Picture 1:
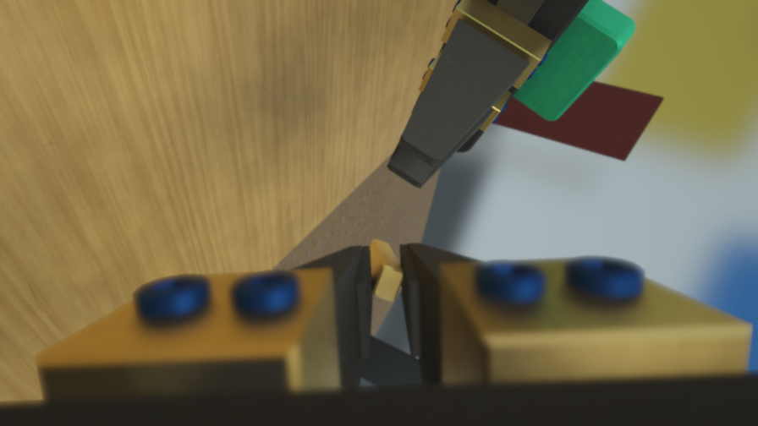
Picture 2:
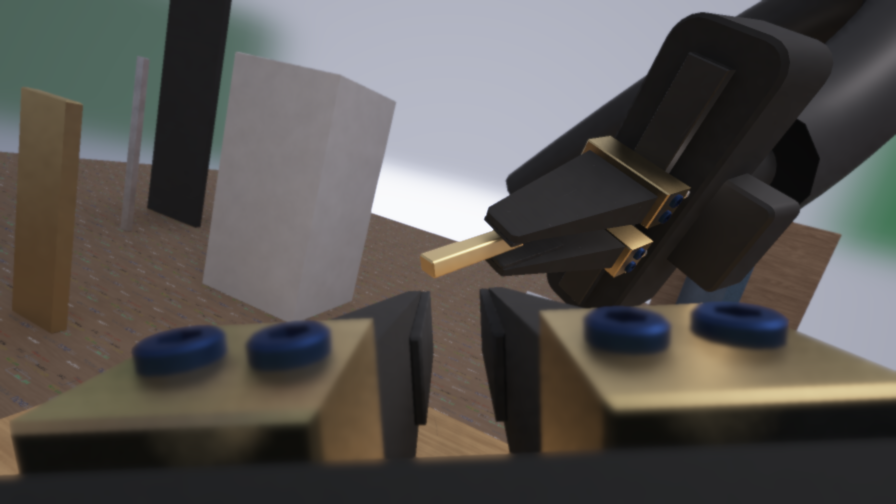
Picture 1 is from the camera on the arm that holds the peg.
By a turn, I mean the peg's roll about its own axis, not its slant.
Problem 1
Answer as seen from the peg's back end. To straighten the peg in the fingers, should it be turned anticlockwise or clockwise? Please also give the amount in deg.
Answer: 23° anticlockwise
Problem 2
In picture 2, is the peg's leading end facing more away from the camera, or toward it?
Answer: Toward
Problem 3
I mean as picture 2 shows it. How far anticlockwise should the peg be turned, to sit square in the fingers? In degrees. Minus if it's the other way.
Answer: -23
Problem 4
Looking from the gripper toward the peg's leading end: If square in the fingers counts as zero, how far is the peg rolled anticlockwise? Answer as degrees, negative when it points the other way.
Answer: -23
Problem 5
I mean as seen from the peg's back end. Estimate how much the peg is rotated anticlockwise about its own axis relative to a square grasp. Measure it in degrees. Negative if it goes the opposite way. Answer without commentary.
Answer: -23
